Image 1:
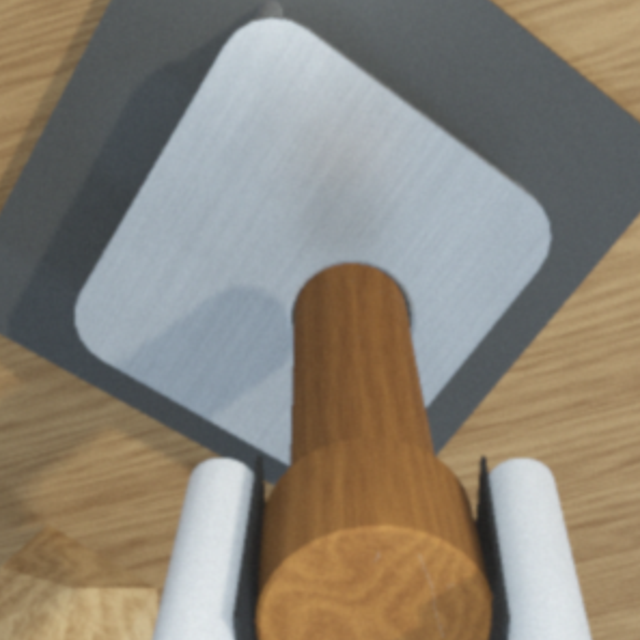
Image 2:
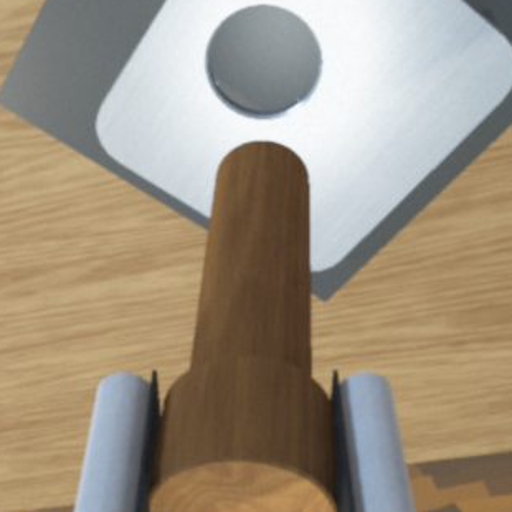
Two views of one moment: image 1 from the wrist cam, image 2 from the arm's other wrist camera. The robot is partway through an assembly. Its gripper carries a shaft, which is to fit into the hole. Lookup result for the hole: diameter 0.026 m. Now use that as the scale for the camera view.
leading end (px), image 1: [350, 317]
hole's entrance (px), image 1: [351, 322]
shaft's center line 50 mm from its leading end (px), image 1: [361, 455]
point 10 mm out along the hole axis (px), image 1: [352, 342]
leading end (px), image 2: [262, 182]
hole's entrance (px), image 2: [263, 65]
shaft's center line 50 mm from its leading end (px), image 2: [252, 336]
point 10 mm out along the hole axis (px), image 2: [262, 85]
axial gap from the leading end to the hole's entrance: 28.1 mm
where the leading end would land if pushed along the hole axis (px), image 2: [266, 119]
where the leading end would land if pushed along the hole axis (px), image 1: [346, 262]

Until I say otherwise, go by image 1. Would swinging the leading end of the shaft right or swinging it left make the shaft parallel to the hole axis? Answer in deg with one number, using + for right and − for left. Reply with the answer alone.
0

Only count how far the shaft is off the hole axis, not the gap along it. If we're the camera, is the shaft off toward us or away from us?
toward us

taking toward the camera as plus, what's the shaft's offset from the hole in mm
+13.4 mm

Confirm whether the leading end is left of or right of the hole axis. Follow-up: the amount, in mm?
left, 0.1 mm

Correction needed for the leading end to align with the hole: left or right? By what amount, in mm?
right, 0.1 mm

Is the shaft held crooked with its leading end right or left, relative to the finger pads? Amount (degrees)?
left, 3°
